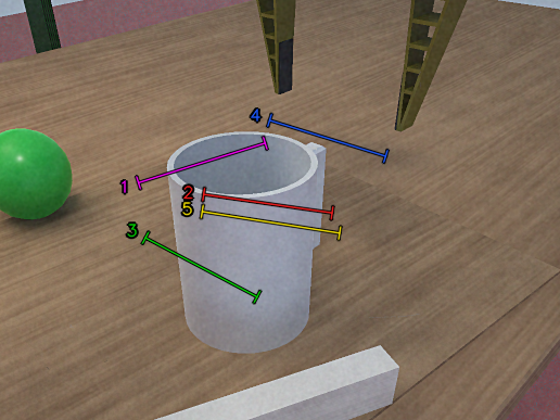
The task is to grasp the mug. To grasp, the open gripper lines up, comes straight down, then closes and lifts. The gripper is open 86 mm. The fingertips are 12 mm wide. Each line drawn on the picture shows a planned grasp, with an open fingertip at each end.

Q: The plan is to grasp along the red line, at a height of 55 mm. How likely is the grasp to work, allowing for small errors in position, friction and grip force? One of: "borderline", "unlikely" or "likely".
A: likely
